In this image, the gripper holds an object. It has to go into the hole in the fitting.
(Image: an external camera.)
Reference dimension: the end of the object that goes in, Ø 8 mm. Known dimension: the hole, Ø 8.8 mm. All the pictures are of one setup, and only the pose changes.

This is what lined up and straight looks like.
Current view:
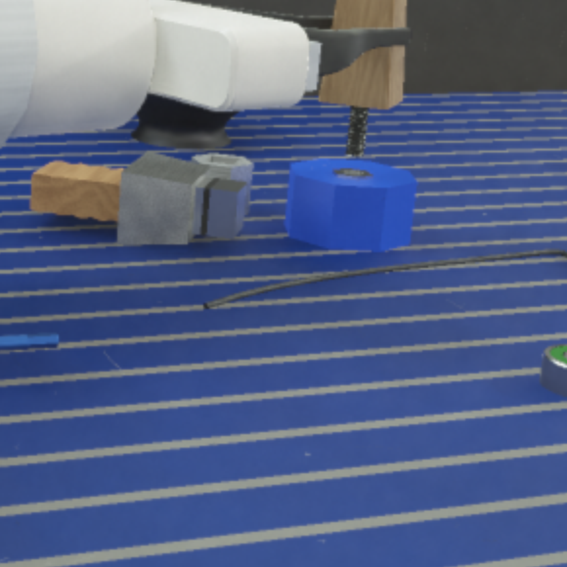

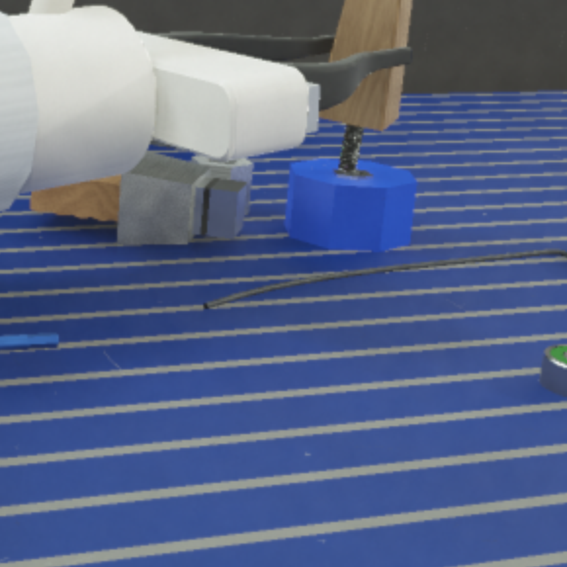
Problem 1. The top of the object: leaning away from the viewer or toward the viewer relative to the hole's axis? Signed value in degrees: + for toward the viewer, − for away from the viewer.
4
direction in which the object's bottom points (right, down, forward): [-0.09, 0.93, 0.35]

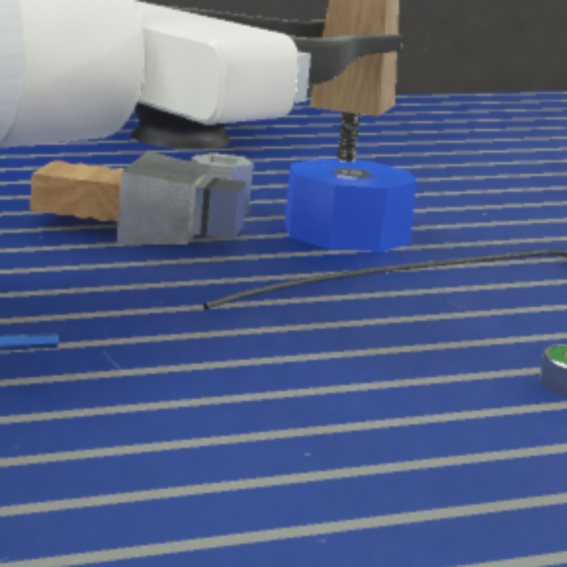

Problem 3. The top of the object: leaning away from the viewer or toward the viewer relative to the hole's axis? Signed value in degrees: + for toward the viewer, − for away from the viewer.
1
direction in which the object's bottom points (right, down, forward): [-0.04, 0.96, 0.29]

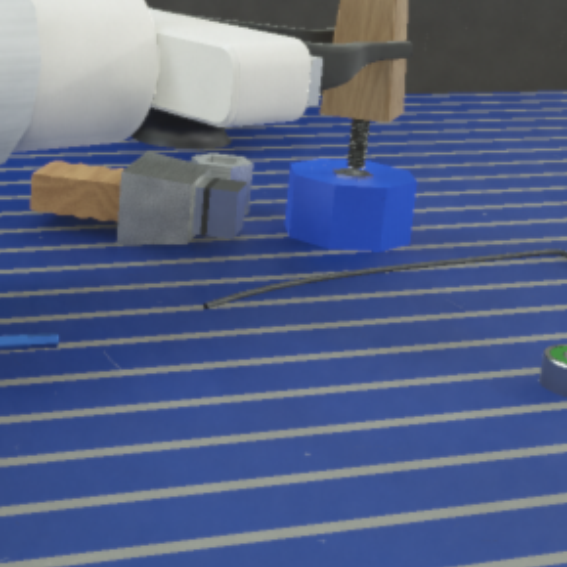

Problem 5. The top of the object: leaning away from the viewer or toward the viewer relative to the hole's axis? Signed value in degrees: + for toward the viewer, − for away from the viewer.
0
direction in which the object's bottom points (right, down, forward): [-0.04, 0.96, 0.27]

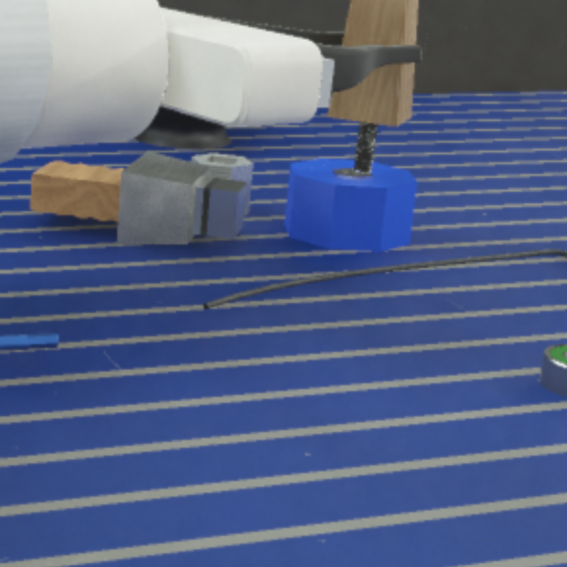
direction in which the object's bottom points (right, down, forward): [-0.06, 0.96, 0.27]

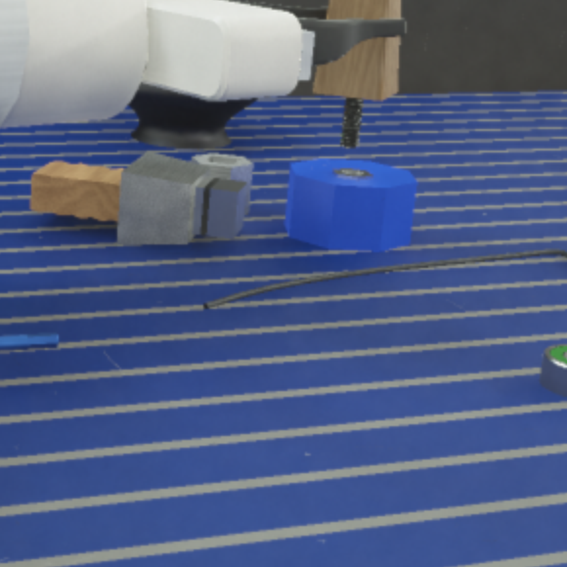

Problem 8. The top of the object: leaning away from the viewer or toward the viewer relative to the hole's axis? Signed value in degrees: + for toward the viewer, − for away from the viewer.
0
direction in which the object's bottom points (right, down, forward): [-0.04, 0.96, 0.27]

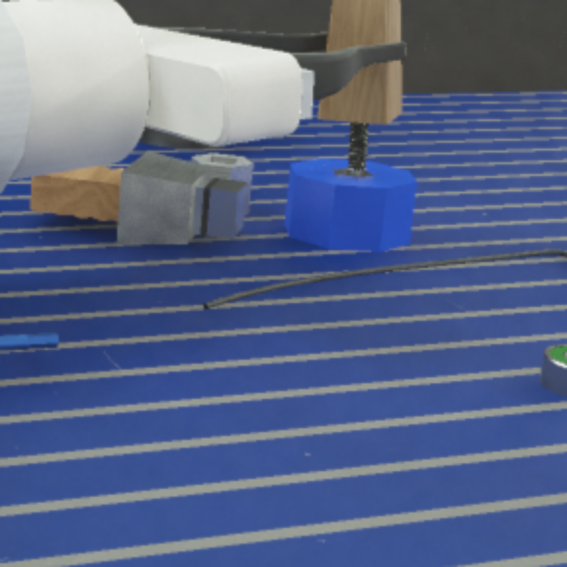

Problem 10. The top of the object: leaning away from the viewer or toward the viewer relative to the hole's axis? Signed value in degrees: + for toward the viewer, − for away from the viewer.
1
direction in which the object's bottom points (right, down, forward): [0.02, 0.96, 0.28]
